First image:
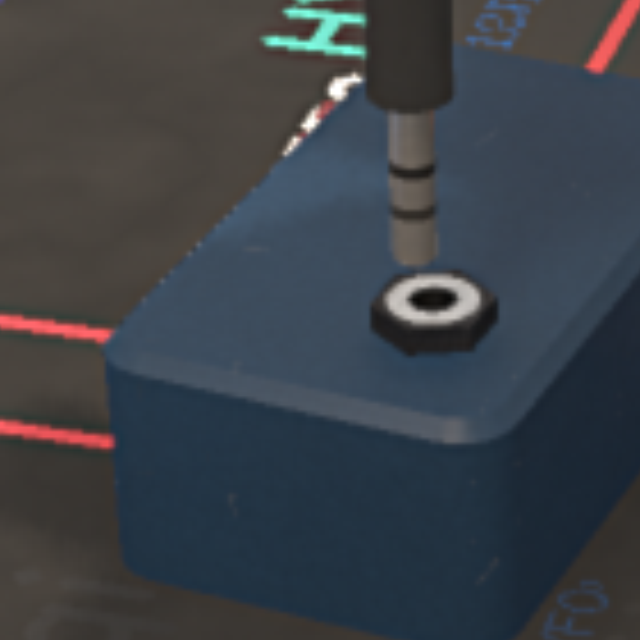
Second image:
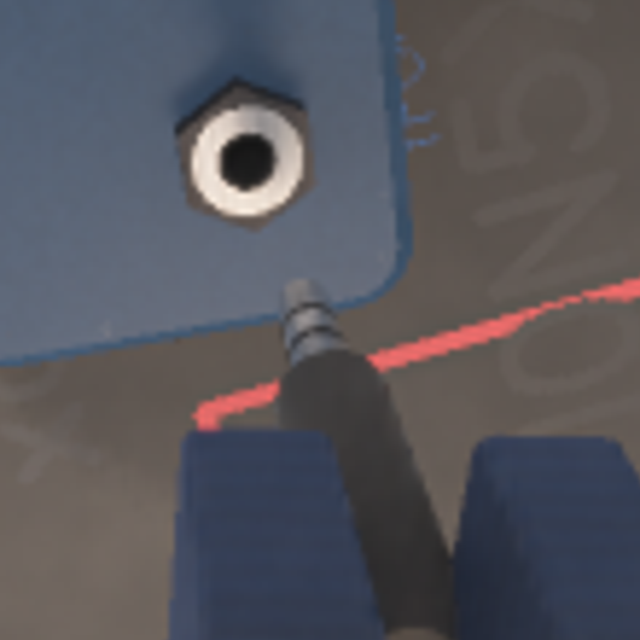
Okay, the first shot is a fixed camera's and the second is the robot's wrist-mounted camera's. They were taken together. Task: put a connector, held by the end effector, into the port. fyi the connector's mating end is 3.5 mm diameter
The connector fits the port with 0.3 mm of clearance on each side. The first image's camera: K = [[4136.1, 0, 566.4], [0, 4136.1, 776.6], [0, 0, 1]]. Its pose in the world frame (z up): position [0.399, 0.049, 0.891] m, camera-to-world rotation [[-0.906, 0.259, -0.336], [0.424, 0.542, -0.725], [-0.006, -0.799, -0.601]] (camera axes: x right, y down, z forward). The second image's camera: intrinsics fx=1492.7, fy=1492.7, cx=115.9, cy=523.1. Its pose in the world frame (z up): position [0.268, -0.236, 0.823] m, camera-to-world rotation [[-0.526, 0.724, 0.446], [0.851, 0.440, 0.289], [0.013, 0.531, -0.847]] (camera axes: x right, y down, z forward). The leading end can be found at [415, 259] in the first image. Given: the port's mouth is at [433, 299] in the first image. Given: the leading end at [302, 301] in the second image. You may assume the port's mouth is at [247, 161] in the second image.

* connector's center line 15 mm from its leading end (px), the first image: [409, 80]
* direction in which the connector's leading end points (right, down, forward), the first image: [0.01, 0.80, 0.60]
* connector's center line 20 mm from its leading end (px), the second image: [346, 453]
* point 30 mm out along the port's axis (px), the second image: [300, 359]
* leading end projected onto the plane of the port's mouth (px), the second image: [289, 255]
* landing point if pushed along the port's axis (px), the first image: [418, 348]

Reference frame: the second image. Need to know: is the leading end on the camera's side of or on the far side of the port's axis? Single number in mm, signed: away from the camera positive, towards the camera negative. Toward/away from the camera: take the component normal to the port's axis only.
7

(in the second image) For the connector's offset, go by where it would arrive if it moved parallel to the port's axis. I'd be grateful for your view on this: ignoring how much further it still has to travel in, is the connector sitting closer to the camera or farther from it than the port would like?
farther

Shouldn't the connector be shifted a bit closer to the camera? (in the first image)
No

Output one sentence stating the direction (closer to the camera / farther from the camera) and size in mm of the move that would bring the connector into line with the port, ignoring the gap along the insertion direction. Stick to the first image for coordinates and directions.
Move it 7 mm farther from the camera.
